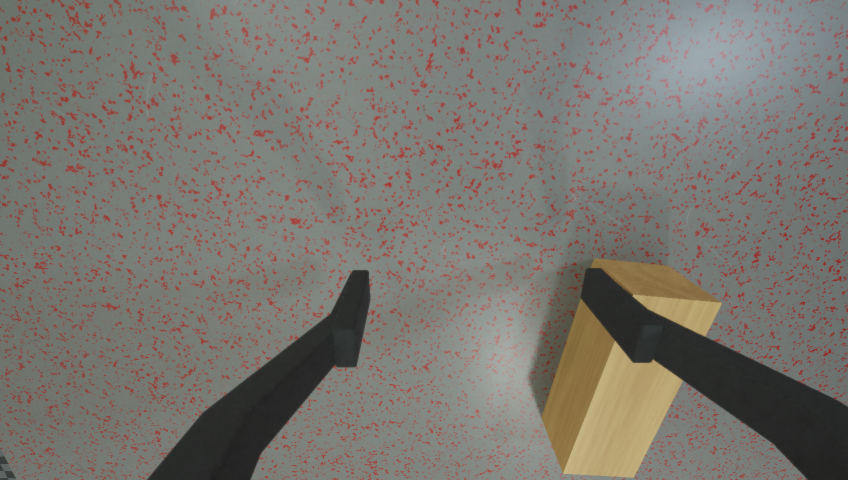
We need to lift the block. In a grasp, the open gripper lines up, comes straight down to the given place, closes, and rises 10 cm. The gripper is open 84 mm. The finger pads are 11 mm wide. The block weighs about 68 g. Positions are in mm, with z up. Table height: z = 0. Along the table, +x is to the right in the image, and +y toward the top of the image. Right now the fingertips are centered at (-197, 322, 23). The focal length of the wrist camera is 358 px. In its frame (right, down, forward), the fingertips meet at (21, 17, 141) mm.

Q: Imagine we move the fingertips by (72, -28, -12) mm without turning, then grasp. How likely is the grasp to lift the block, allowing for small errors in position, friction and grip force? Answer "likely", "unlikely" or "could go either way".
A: likely

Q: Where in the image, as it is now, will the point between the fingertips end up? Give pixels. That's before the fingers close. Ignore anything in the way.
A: (624, 321)

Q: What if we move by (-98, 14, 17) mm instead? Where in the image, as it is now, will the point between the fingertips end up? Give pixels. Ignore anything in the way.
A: (188, 278)
